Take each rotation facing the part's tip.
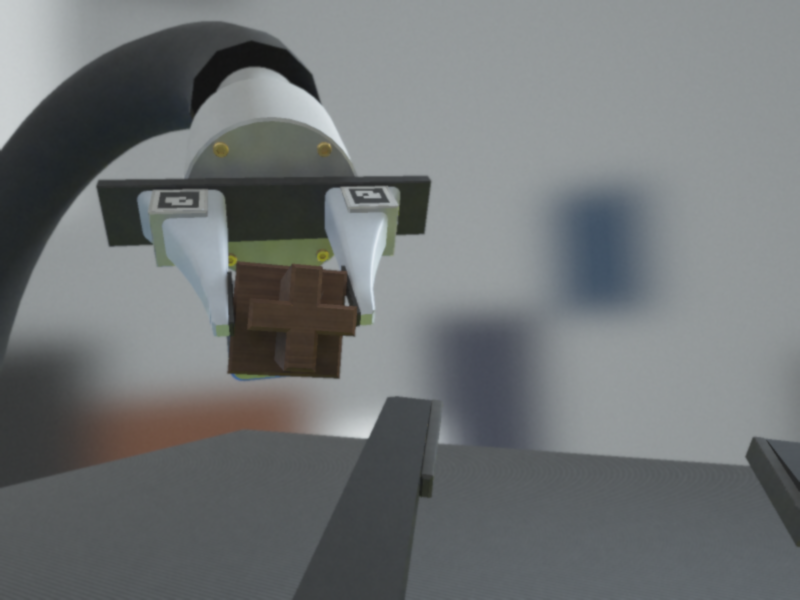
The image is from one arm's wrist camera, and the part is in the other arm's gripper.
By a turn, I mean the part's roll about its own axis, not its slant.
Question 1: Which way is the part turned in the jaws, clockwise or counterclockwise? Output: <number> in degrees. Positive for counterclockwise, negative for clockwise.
-8.3
